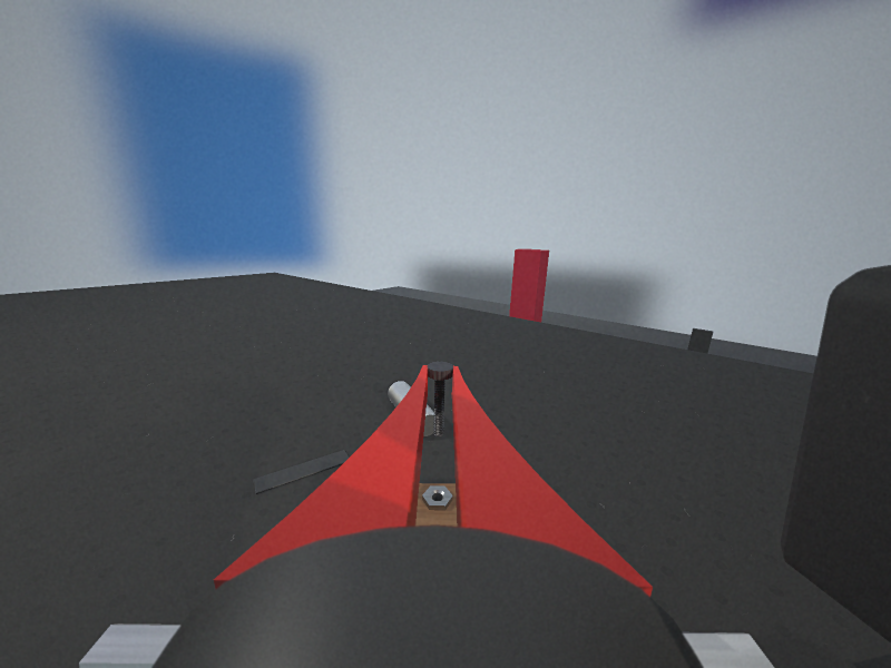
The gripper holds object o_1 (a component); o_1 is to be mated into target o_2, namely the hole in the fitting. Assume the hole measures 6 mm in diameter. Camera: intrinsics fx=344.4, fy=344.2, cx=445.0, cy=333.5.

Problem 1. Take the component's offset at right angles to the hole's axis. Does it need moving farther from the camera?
Yes.

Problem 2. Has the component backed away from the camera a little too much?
No
